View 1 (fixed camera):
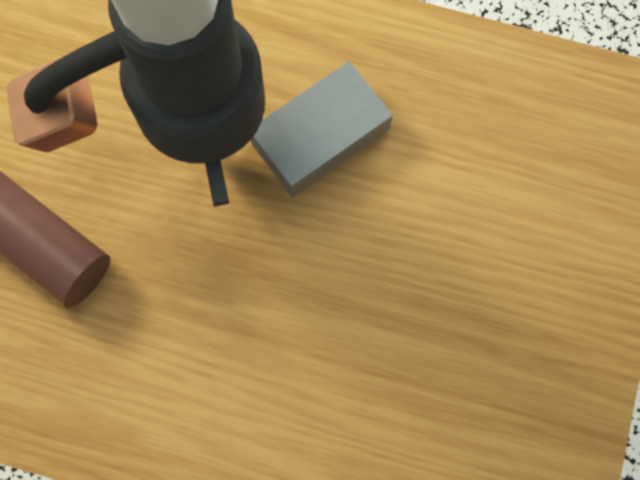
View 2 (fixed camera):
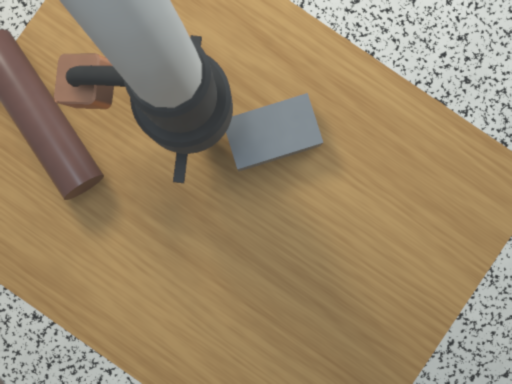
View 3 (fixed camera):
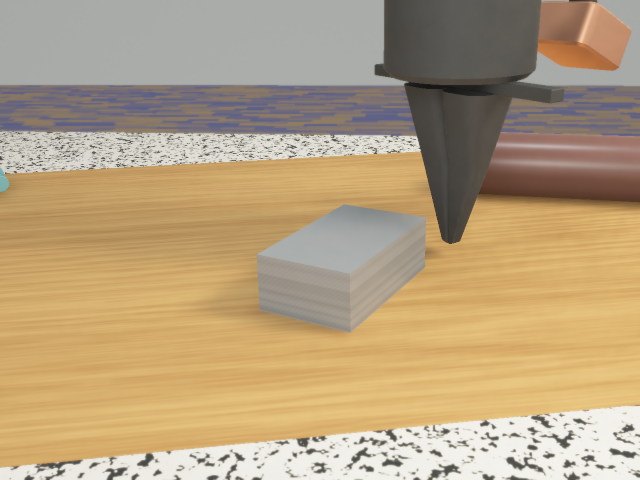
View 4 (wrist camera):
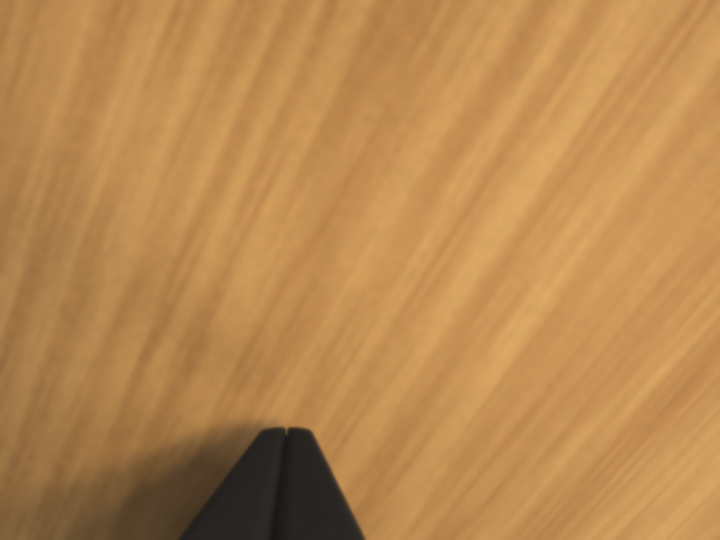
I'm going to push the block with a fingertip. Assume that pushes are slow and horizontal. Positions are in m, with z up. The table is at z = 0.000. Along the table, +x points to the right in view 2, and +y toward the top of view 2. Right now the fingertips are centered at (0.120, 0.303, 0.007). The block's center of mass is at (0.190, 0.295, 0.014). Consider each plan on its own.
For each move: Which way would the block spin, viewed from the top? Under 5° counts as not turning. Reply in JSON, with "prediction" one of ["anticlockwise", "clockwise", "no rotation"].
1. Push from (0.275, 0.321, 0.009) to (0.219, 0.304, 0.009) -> {"prediction": "no rotation"}
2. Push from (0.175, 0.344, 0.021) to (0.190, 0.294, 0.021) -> {"prediction": "no rotation"}
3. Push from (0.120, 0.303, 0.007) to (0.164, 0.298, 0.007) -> {"prediction": "no rotation"}
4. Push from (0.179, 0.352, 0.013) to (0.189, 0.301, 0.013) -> {"prediction": "no rotation"}
